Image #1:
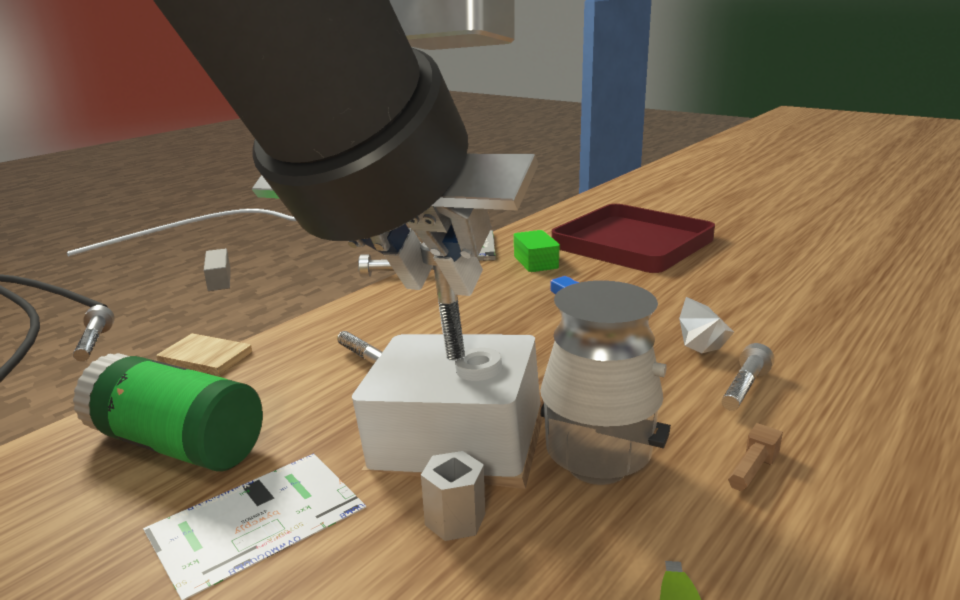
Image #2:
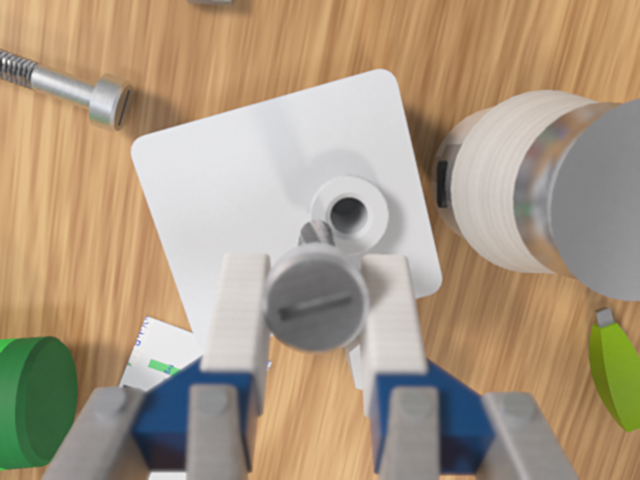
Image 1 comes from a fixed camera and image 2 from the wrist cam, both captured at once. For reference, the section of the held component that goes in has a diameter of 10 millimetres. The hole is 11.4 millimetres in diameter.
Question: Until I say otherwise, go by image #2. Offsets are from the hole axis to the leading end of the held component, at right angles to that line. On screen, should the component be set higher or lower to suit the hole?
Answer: higher
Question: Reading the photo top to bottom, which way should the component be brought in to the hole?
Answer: Toward the top
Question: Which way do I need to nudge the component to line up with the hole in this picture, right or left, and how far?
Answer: Right, 9.7 mm
